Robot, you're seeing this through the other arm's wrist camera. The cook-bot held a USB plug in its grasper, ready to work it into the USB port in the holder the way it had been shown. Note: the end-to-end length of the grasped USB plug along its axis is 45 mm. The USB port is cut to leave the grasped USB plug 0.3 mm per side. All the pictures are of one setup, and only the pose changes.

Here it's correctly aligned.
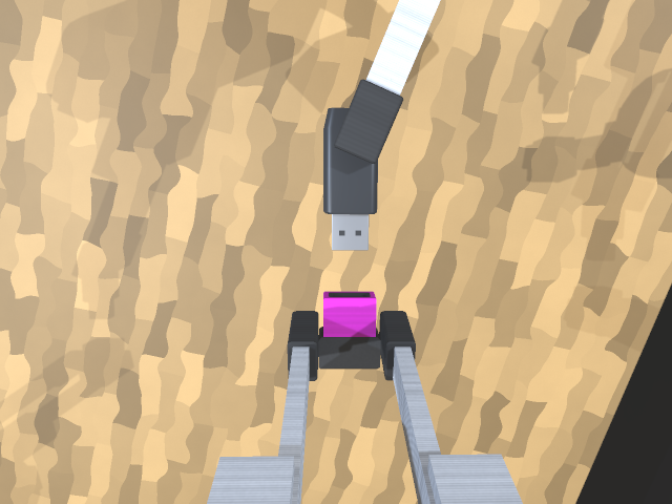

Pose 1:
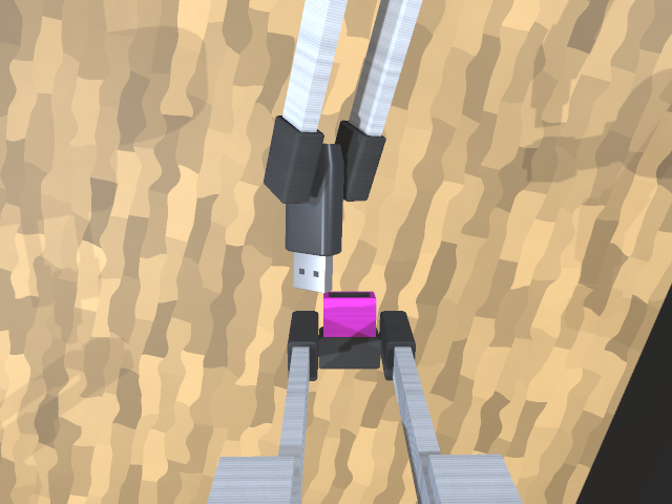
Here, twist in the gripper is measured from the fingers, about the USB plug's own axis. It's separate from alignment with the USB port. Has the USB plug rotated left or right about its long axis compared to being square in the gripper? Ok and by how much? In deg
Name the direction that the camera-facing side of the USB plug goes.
23.3 deg right
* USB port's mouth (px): (349, 294)
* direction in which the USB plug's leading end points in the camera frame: [-0.03, 0.98, 0.20]
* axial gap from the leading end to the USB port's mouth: 4.4 mm

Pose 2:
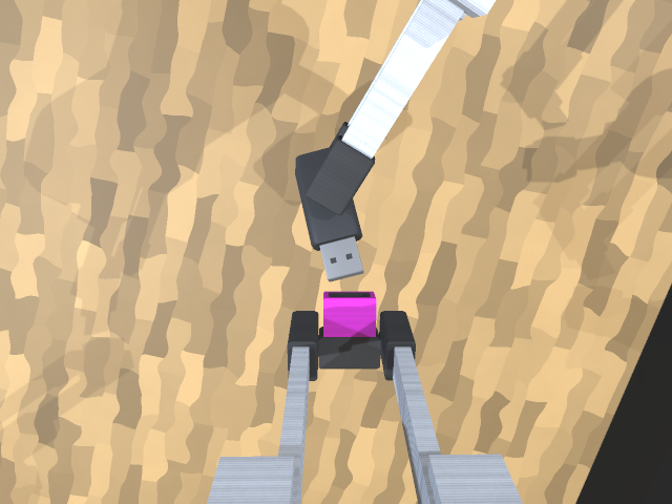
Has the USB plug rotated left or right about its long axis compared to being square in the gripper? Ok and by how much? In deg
9.7 deg right
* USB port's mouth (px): (349, 294)
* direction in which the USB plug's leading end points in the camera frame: [0.23, 0.93, -0.27]
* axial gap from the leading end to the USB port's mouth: 7.0 mm

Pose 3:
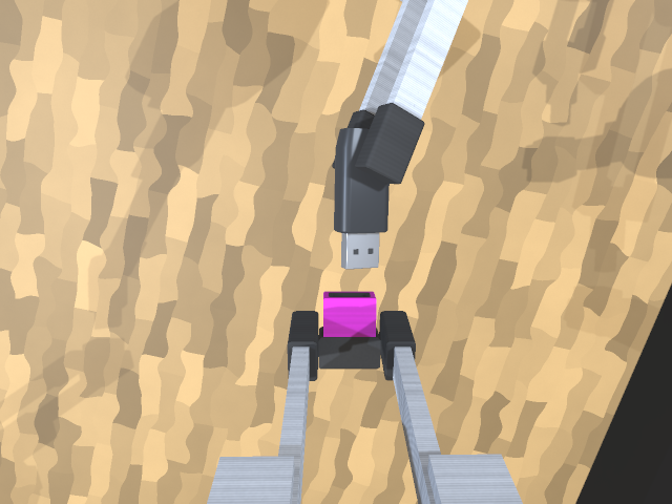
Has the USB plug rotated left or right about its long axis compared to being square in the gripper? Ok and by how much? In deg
0.0 deg
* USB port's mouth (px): (349, 294)
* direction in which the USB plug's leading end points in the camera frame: [-0.02, 0.99, 0.15]
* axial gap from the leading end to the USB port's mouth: 9.3 mm

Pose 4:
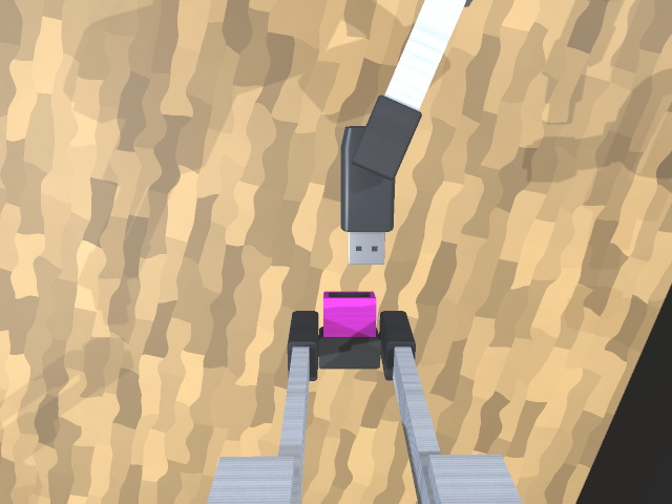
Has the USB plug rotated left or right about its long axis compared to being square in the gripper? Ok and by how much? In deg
0.0 deg
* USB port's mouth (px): (349, 294)
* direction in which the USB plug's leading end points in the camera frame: [0.00, 0.95, 0.32]
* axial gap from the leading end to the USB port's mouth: 10.3 mm

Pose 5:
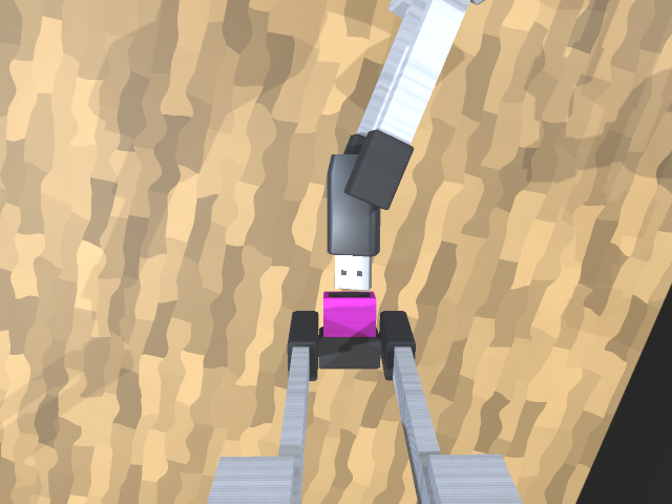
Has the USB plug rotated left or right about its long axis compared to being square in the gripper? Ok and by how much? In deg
26.9 deg left
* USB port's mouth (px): (349, 294)
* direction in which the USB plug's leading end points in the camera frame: [-0.01, 0.98, 0.18]
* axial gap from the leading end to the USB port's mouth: 1.5 mm

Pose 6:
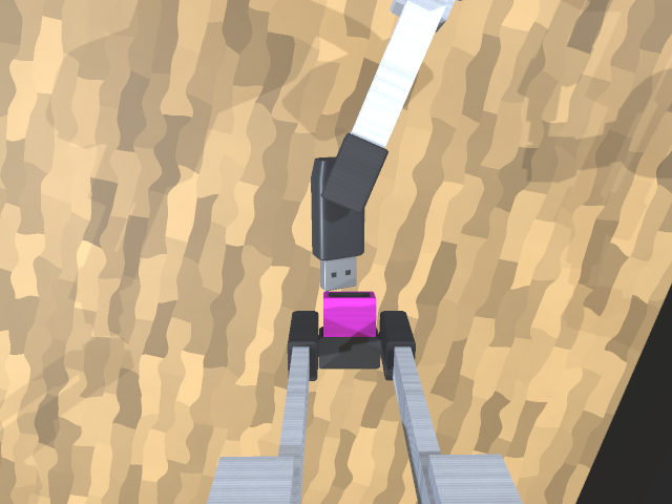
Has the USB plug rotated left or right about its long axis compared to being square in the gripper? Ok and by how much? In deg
24.0 deg right
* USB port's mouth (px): (349, 294)
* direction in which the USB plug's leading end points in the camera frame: [0.00, 0.95, 0.32]
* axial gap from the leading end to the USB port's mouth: 0.8 mm

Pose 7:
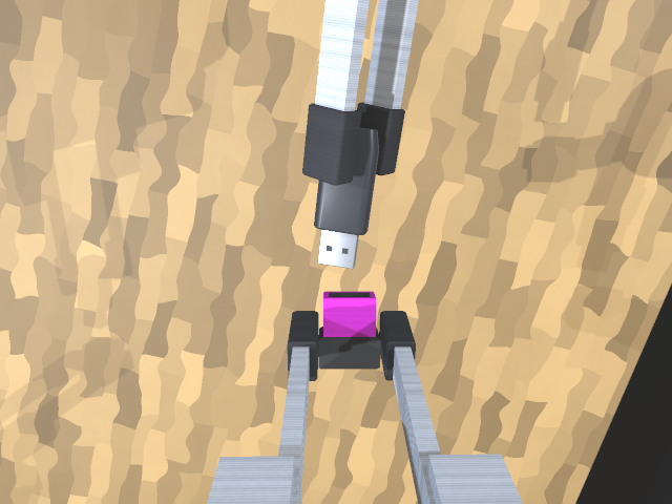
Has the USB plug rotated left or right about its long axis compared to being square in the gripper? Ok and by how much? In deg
28.5 deg right
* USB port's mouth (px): (349, 294)
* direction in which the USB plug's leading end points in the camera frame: [-0.13, 0.96, 0.26]
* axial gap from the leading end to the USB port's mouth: 10.3 mm
